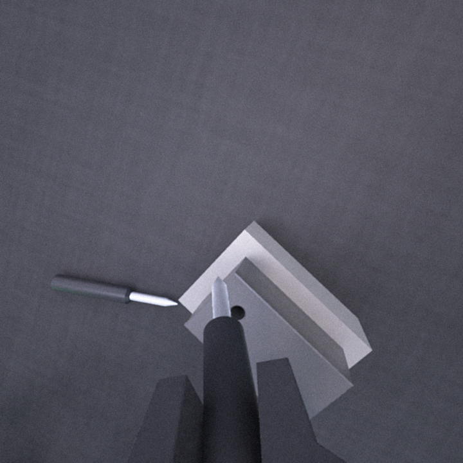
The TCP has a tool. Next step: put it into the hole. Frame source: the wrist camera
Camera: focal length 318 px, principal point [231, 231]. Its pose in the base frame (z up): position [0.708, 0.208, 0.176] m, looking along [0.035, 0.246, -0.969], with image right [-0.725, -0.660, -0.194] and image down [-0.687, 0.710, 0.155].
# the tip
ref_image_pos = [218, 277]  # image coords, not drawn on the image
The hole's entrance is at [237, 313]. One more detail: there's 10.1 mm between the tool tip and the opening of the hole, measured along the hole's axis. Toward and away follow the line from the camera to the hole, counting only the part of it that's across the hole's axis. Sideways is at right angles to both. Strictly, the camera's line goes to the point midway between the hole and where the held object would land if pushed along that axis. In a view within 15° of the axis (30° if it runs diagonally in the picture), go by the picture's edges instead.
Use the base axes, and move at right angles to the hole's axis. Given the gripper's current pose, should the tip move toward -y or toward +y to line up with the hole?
+y
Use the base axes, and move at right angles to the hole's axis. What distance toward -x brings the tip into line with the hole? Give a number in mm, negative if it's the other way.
15.3
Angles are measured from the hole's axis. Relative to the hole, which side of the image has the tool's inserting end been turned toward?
Left
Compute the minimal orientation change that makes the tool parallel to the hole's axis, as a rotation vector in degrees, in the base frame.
[-3, 19, 0]
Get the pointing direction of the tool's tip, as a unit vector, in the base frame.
[0.32, 0.06, -0.95]
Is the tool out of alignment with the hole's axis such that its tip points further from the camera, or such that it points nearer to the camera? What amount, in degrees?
Nearer, 1 degree
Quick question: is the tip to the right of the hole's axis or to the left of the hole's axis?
Left
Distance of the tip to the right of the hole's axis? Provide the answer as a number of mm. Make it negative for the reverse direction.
-12.7
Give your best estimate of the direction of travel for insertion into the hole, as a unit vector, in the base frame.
[0.00, 0.00, -1.00]
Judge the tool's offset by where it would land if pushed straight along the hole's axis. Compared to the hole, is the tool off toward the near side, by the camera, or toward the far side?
Toward the near side, 12.8 mm.
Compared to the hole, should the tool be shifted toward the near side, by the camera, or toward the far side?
Toward the far side, 12.8 mm.
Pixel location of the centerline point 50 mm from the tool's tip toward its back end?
[229, 391]
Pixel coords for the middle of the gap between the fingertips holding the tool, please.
[238, 407]
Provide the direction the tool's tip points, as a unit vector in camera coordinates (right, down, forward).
[-0.08, -0.32, 0.94]
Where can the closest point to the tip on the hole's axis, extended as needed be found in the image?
[232, 324]
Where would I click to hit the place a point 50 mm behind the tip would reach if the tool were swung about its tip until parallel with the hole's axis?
[158, 351]
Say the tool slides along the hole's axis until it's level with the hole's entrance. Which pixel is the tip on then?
[224, 269]
